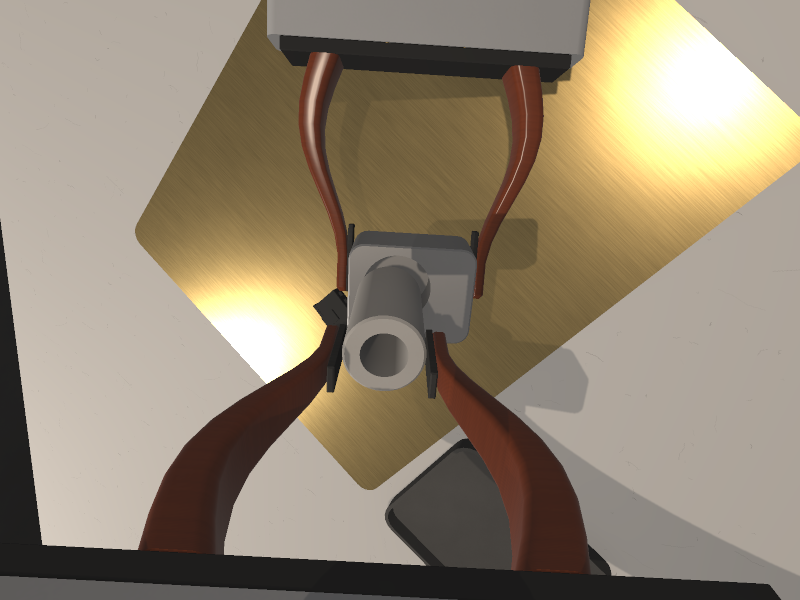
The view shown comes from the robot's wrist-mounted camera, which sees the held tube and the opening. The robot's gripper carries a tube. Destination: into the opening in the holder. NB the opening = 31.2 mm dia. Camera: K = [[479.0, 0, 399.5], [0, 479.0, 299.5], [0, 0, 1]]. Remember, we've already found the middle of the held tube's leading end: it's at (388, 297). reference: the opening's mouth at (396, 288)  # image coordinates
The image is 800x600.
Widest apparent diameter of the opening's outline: 68 px
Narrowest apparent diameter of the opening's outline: 64 px
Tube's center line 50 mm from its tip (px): (384, 346)
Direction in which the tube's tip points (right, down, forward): [0.01, -0.36, 0.93]
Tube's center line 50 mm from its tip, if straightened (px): (384, 346)
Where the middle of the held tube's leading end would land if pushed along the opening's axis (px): (388, 295)
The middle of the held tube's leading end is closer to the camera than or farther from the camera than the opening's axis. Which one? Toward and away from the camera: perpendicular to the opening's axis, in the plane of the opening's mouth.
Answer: Farther
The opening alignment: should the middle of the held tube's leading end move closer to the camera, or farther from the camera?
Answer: Closer
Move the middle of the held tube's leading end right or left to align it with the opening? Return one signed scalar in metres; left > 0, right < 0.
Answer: -0.0033
